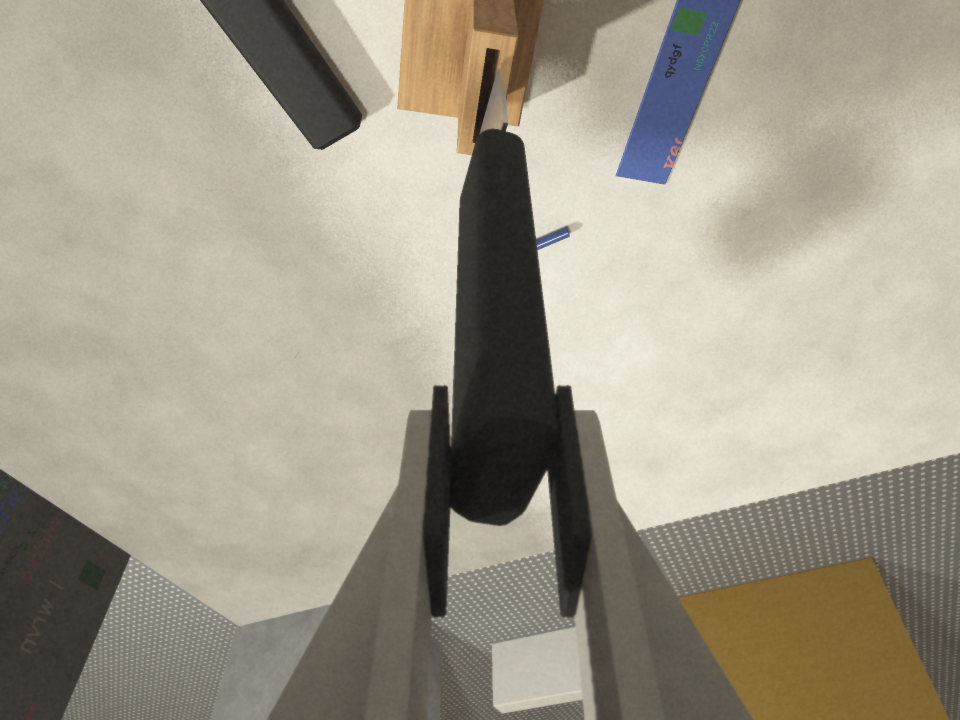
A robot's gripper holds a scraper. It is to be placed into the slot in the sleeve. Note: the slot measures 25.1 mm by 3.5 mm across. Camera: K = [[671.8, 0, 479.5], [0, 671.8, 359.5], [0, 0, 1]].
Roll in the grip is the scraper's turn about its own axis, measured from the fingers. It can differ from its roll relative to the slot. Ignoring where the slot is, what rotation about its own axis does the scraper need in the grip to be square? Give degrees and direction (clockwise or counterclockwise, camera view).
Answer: 15° counterclockwise
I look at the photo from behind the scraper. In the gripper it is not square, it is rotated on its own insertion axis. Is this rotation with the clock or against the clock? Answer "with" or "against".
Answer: with
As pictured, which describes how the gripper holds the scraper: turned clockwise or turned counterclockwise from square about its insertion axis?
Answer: It's held turned clockwise from square.
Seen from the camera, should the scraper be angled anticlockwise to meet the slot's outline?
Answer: Yes
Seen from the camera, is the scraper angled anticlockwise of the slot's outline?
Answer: No
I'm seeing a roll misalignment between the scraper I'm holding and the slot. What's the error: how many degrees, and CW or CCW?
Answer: 7° CW
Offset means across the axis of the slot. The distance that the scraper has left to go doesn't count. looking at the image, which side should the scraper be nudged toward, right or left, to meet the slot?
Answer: left
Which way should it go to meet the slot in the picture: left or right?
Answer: Left
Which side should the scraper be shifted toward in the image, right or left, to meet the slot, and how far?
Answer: Left, 0.7 mm
